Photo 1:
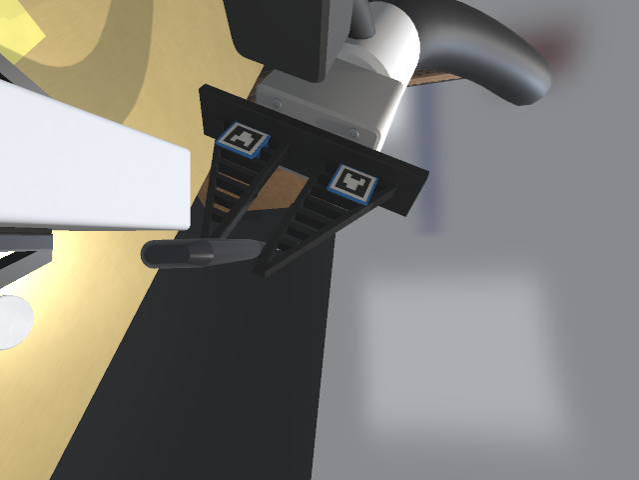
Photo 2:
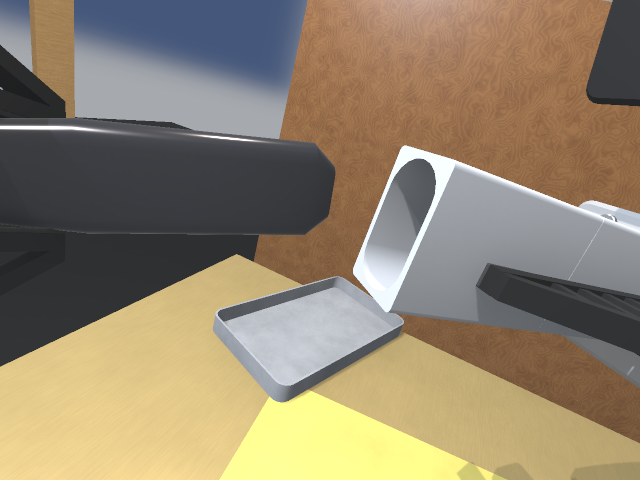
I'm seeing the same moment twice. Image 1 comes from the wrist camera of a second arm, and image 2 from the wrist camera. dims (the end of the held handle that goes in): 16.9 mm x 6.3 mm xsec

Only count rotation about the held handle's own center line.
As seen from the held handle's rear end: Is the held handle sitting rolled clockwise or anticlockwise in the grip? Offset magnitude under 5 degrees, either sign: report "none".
clockwise

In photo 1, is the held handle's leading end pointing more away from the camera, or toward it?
toward

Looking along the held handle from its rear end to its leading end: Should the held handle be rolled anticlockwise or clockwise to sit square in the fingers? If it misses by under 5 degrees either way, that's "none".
anticlockwise

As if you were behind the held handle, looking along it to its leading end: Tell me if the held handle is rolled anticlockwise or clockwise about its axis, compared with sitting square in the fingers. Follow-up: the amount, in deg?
25 degrees clockwise

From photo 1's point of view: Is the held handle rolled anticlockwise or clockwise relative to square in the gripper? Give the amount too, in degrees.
25 degrees anticlockwise
